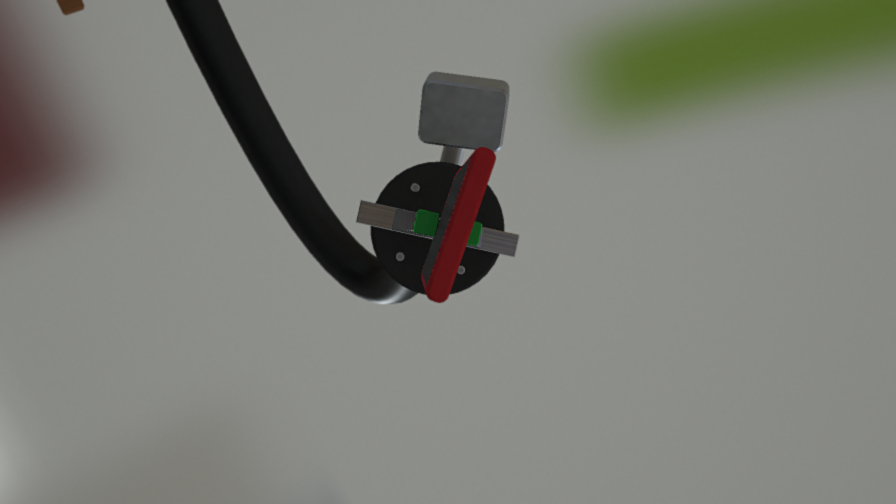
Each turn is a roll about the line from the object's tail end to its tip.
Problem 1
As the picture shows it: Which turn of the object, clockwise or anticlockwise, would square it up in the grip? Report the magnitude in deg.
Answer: 7 degrees anticlockwise
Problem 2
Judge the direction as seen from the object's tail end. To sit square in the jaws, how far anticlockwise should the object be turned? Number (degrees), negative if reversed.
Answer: -7
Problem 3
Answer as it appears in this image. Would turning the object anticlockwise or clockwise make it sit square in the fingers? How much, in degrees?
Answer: 7 degrees anticlockwise
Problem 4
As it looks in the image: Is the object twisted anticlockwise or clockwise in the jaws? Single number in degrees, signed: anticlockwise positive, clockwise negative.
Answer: -7
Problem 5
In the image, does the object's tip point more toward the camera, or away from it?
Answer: Toward
